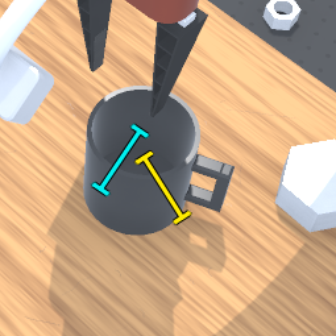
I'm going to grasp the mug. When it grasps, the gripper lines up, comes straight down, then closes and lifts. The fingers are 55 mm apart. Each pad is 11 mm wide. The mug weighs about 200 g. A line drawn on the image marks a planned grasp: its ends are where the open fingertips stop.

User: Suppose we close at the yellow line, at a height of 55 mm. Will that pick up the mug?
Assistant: Yes.
